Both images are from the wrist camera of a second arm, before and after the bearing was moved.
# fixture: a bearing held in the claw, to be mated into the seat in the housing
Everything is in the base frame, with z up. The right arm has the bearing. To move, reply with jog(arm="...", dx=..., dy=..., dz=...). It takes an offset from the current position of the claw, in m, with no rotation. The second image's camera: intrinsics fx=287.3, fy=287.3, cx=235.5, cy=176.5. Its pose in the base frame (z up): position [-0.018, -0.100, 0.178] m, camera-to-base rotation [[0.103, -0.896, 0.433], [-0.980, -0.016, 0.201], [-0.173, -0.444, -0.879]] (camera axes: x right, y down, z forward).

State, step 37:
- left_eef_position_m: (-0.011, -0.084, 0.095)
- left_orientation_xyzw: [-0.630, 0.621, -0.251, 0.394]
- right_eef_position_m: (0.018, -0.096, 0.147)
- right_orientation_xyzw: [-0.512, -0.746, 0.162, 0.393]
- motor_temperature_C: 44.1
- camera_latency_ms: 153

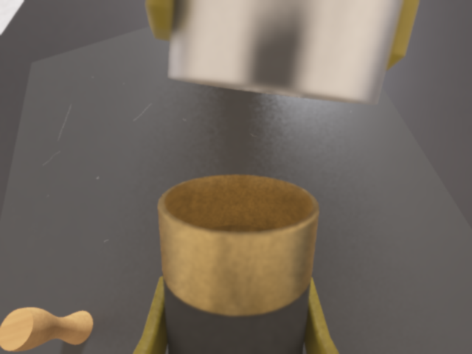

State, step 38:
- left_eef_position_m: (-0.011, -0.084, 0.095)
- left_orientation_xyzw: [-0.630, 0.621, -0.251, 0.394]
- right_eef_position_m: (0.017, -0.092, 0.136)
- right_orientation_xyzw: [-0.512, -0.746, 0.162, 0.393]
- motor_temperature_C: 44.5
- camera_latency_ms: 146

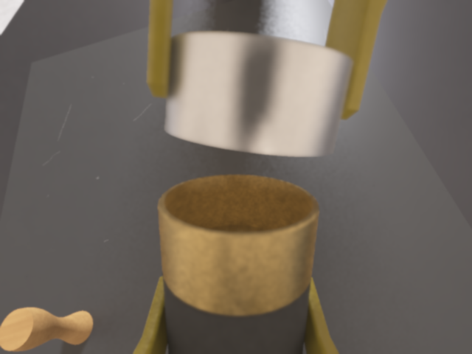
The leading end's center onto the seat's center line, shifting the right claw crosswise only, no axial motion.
jog(arm="right", dx=0.002, dy=0.002, dz=-0.002)
